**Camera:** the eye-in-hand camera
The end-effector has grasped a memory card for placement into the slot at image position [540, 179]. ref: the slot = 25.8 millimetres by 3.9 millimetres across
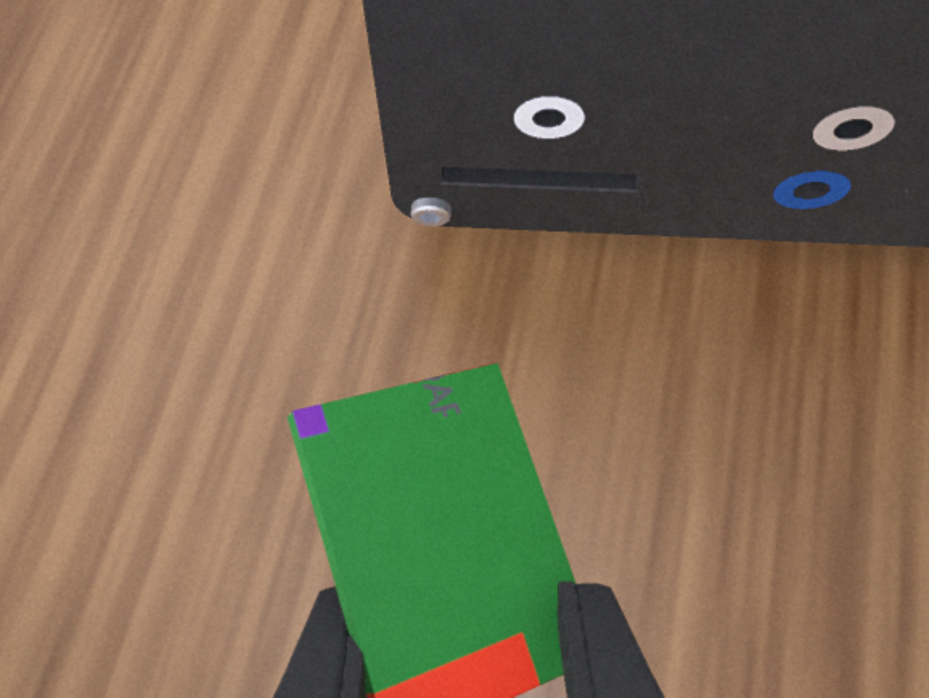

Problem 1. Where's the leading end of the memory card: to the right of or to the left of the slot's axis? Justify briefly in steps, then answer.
Leading end at [397, 387], slot at [540, 179]
Gap along the axis ≈ 33.7 mm
Pushed straight in, it lands at [420, 117]
Its miss has a component of 122.6 px to the left
Scale that way ≈ 7.99 px/mm
Offset = 122.6 / 7.99 = 15.3 mm
So: Left

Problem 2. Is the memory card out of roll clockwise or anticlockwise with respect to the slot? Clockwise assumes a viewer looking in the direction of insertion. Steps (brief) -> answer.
Across its leading end, its midline runs from [289, 413] to [493, 364]
Matched to the slot, that would run from [286, 423] to [505, 351]
So it's rolled about 25° clockwise
So: Clockwise

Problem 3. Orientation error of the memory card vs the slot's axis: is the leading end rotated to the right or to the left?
Left

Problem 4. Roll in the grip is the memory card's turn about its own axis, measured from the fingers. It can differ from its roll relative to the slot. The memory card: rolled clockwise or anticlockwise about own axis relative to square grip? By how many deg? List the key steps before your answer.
Across its leading end, its midline runs from [289, 413] to [493, 364]
Square in the fingers, that would run from [287, 424] to [506, 351]
So it's rolled about 26° clockwise
So: 26 degrees clockwise

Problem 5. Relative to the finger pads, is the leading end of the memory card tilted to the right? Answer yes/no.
No

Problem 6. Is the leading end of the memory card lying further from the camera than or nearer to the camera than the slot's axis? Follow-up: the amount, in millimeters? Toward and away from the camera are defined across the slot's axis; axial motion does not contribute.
12.7 mm nearer

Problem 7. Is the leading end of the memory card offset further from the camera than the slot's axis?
No

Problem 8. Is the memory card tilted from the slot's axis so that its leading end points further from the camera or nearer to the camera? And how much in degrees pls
9 degrees nearer

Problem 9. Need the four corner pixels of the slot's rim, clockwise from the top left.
[441, 167], [642, 175], [636, 191], [442, 183]

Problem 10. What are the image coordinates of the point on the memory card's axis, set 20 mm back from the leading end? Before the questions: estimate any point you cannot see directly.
[458, 577]

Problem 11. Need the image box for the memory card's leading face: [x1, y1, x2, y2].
[286, 361, 497, 416]

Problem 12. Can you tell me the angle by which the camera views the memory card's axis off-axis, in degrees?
80

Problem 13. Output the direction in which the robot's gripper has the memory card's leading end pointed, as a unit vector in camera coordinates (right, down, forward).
[-0.31, -0.92, 0.25]

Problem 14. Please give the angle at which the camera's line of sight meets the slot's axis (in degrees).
58

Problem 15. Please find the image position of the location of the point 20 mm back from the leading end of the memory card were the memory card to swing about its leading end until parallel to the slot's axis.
[380, 586]

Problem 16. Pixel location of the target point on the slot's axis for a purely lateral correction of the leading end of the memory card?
[534, 429]
